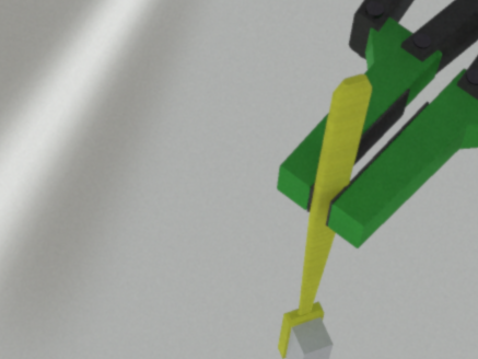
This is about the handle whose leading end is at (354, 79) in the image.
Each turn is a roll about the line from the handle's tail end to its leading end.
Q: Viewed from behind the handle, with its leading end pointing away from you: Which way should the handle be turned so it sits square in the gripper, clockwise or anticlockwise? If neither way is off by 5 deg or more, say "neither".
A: Clockwise
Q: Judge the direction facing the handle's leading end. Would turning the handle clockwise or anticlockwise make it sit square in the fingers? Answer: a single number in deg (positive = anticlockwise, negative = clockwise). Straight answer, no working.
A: +28
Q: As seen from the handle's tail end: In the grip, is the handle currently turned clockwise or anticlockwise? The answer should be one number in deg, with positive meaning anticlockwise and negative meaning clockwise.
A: +28
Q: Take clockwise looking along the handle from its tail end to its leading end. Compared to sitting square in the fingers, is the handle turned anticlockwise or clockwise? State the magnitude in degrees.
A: Anticlockwise, 28 deg
